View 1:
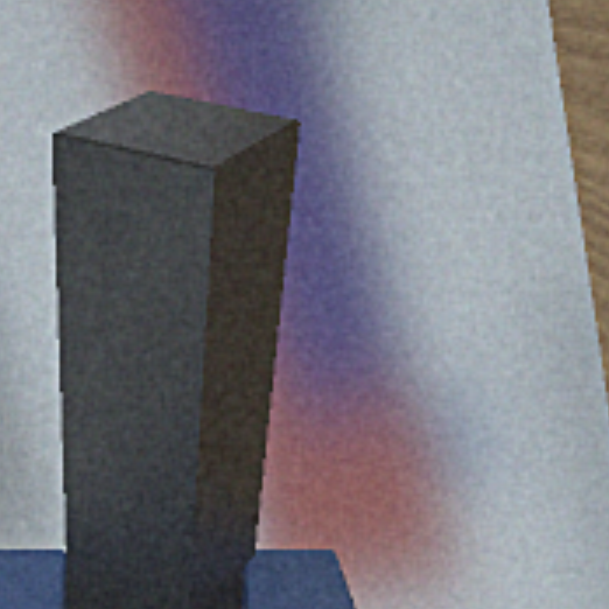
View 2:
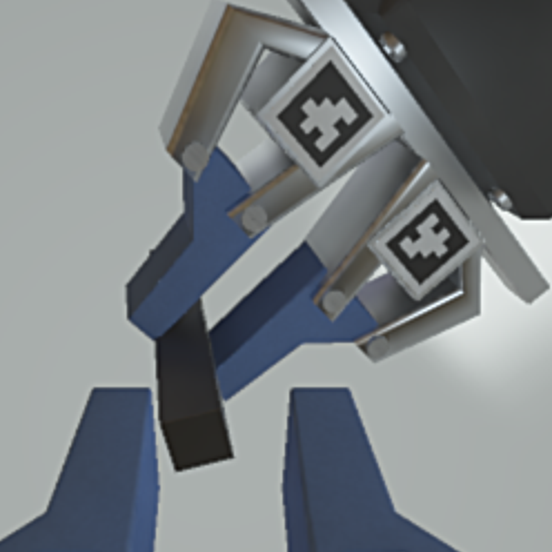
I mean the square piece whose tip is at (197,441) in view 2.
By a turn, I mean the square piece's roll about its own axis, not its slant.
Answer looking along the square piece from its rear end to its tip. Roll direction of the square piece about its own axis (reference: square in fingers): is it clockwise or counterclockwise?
counterclockwise

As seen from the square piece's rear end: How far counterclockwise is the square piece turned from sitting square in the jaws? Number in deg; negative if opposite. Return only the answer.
+31

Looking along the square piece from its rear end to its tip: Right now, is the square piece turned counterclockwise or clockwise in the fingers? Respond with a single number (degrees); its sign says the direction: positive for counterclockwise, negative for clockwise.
+31
